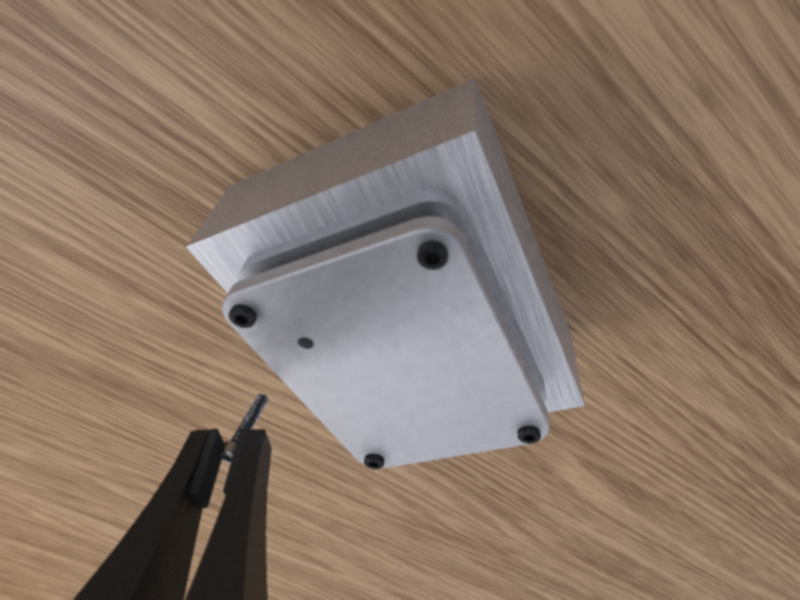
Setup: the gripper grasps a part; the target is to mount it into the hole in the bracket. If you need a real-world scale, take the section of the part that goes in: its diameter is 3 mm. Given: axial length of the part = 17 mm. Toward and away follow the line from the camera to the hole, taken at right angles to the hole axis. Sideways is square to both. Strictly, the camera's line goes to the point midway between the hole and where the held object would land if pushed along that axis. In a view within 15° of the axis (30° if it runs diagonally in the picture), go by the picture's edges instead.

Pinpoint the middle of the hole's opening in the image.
[305, 343]
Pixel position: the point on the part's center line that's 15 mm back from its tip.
[231, 451]
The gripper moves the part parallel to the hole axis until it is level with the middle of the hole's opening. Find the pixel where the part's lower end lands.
[269, 381]
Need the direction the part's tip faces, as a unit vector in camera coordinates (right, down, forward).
[0.24, -0.64, 0.74]
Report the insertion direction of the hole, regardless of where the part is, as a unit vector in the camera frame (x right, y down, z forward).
[0.10, -0.67, 0.74]
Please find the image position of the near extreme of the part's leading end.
[264, 393]
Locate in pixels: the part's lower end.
[263, 397]
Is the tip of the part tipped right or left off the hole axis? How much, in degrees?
right, 8 degrees
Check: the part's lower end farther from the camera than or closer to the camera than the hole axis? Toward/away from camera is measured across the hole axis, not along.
farther
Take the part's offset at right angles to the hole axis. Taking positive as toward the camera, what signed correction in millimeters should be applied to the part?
+17.6 mm
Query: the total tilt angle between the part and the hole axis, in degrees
8 degrees
